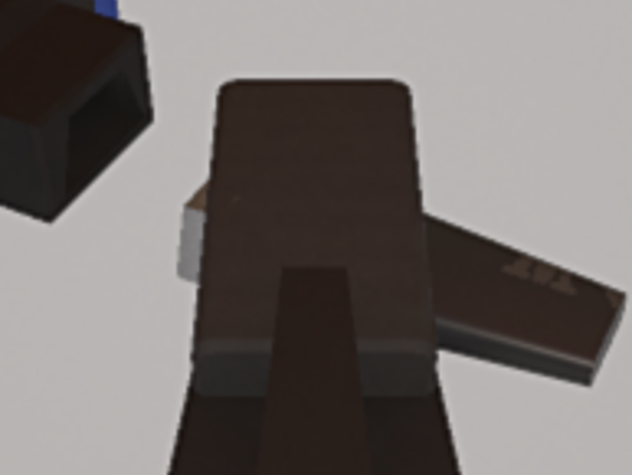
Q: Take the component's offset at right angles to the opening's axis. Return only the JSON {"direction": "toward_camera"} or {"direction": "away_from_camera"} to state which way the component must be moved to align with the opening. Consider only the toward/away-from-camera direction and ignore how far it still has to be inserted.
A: {"direction": "toward_camera"}

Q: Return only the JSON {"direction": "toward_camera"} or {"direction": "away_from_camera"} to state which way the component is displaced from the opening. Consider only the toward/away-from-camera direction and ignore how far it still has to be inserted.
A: {"direction": "away_from_camera"}

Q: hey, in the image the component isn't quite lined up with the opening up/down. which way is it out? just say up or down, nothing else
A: down
